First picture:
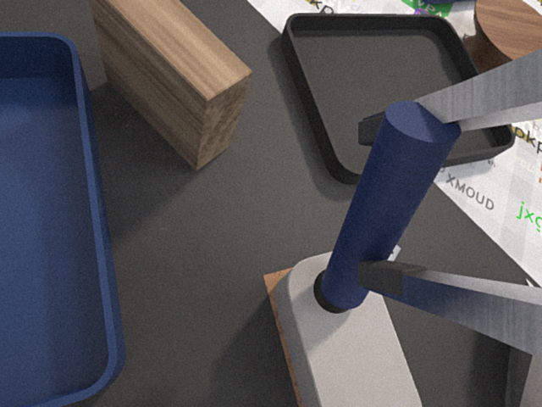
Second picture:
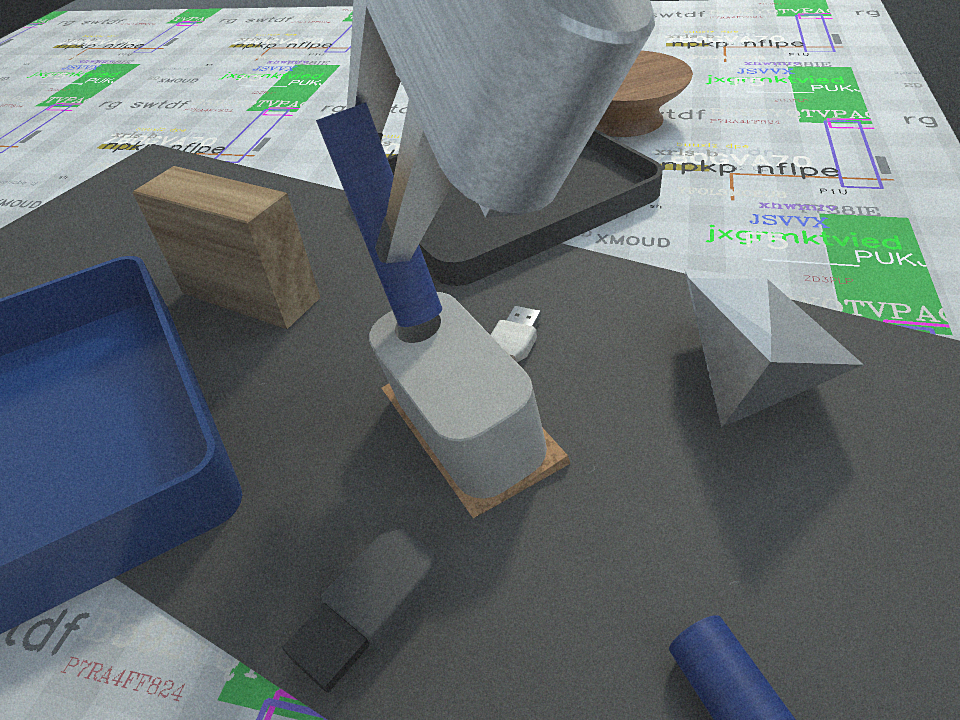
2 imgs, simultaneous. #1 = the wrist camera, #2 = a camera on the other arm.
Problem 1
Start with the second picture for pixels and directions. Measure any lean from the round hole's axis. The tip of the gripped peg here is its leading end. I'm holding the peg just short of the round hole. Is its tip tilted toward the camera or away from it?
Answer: Toward the camera.

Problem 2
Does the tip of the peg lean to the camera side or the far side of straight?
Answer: It leans to the camera side, by 24.0°.

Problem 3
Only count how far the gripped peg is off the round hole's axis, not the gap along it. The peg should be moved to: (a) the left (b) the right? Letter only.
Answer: a

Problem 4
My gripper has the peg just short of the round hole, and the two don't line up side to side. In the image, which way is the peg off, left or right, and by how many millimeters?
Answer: Right, 2.0 mm
